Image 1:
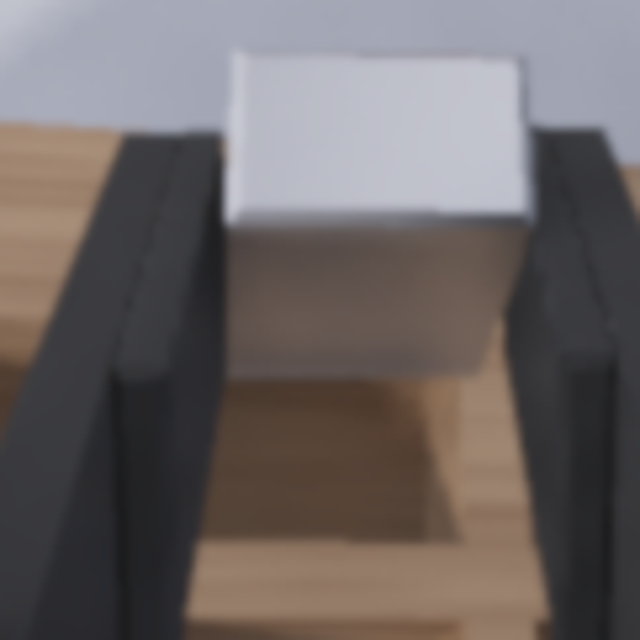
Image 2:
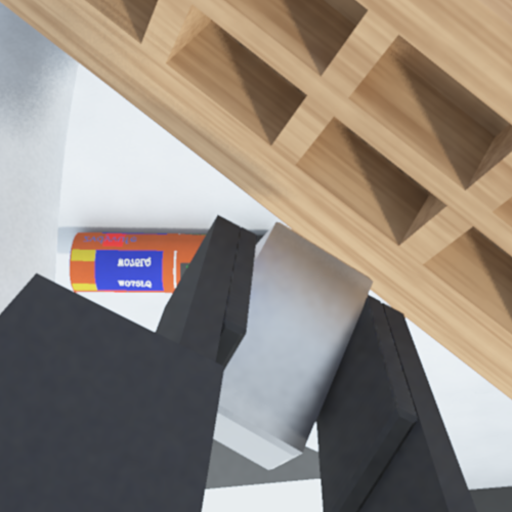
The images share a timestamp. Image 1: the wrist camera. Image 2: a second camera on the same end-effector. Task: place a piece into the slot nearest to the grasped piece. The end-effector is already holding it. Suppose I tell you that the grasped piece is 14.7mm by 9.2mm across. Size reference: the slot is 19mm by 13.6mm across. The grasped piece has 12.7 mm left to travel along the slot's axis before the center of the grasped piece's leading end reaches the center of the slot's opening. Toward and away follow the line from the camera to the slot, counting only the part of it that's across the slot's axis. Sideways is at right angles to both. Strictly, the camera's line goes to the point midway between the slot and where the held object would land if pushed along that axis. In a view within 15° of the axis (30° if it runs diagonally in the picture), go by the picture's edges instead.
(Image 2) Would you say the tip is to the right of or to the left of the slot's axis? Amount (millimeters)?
Left, 0.3 mm
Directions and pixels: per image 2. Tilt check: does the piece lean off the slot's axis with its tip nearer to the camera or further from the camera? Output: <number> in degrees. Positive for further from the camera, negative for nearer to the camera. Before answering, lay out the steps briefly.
If it were straight, the piece would be seen about 58° from end-on
It's seen about 59° from end-on
Its tail end leans 59 - 58 = 1° further from the camera, so its tip points nearer to the camera
=> -1
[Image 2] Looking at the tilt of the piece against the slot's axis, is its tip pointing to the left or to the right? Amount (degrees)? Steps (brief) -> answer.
Tip at [312, 262]
20 mm back along its center line: [248, 396]
If it were straight, that would be at [229, 383]
The difference has a component of 22.2 px to the right
At about 8.63 px/mm, that's 22.2 / 8.63 = 2.6 mm
Its tail end leans asin(2.6 / 20) = 7° that way, so its tip points to the left
=> Left, 7°
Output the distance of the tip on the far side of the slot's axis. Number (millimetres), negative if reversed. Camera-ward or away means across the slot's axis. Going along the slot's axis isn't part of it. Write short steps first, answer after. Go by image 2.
Image 2: tip at [312, 262], slot at [368, 184]
Image 1: tip at [353, 305], slot at [319, 434]
Let g be the gap along the axis, d the offset away from image 2's camera, and s the offset to the right in image 2
s ≈ -0.3 mm
In image 2 it looks 12.5 mm out along the axis: 0.78 g + 0.63 d = 12.5
In image 1 it looks -2.3 mm across the axis (right is positive): -0.6 d - 0.8 s = -2.3
Solving: g = 12.6 mm, d = 4.2 mm
=> 4.2
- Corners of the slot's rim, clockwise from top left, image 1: [176, 325], [458, 338], [465, 545], [164, 540]
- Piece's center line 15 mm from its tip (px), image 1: [369, 209]
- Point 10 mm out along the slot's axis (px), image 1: [347, 387]
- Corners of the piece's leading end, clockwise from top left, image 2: [280, 222], [369, 277], [342, 298], [258, 247]
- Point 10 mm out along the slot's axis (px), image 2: [334, 234]
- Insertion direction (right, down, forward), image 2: [0.46, -0.63, 0.63]
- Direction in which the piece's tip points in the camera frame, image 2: [0.35, -0.70, 0.63]
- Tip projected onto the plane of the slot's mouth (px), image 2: [356, 198]
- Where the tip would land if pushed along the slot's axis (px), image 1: [317, 371]
